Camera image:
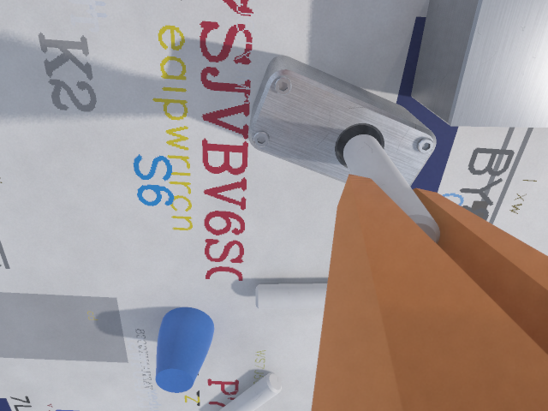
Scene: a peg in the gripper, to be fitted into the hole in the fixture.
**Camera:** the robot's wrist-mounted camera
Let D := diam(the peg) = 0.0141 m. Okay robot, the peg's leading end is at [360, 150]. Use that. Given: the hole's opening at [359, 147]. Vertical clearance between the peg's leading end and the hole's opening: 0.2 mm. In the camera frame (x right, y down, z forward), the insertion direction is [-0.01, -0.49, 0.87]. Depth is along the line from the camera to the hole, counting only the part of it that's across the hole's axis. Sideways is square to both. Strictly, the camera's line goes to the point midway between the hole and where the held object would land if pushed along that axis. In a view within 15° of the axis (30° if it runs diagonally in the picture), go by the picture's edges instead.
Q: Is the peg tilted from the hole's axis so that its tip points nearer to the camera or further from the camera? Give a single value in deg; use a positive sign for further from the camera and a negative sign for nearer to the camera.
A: 0
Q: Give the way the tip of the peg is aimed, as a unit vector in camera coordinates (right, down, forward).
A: [-0.01, -0.49, 0.87]
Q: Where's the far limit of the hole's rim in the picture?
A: [369, 164]
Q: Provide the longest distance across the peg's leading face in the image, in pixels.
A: 30 px
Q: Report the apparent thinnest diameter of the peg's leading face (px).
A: 26 px
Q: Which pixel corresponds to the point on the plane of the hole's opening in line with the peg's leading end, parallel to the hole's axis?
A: [360, 150]
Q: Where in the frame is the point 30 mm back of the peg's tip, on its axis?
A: [380, 185]
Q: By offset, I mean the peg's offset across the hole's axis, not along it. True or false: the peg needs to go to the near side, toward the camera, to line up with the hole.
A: True
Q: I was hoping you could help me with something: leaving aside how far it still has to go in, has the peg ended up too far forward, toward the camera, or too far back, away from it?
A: back
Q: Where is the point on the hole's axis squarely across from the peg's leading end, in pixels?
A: [359, 147]
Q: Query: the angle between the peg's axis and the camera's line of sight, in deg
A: 25°
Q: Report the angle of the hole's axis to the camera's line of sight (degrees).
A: 24°
